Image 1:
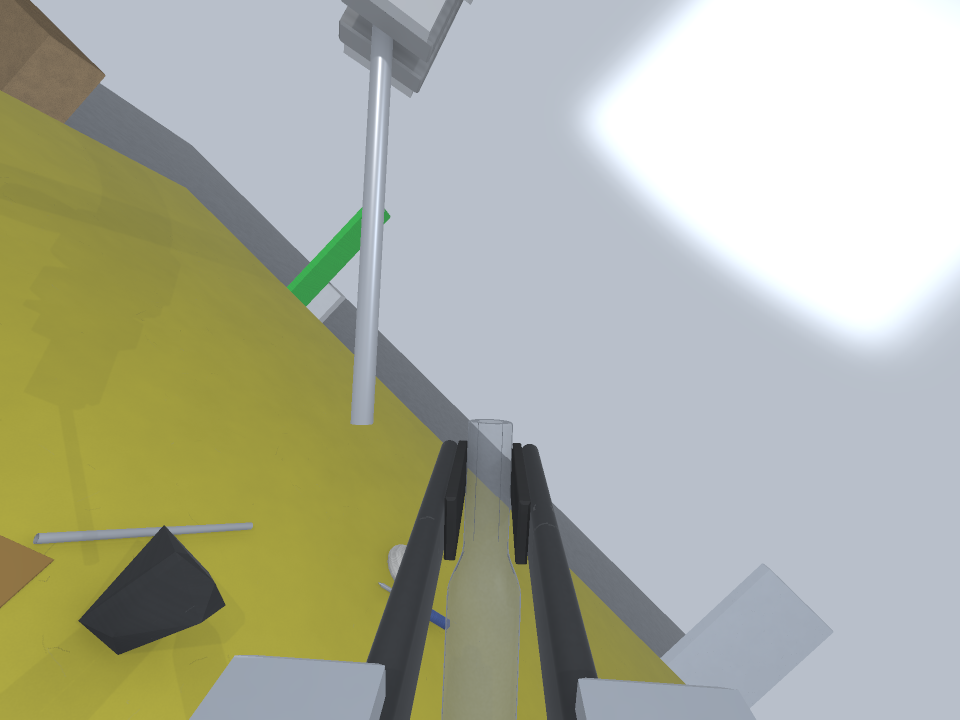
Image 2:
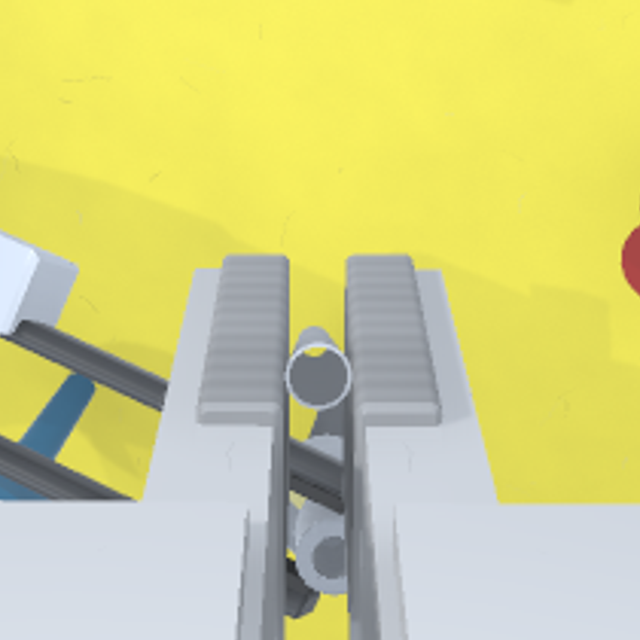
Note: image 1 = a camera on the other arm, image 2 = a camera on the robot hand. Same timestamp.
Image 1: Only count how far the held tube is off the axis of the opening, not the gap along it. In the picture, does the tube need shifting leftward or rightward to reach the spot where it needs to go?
It needs shifting rightward.
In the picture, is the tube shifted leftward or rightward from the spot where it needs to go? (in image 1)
It's shifted leftward.
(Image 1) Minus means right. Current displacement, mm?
30.1 mm
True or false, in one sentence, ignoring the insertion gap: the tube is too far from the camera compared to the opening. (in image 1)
False, it is not too far from the camera.
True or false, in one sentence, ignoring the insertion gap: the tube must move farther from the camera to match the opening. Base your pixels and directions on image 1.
True, it must move farther from the camera.
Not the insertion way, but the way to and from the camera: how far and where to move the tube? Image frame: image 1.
11.1 mm farther from the camera
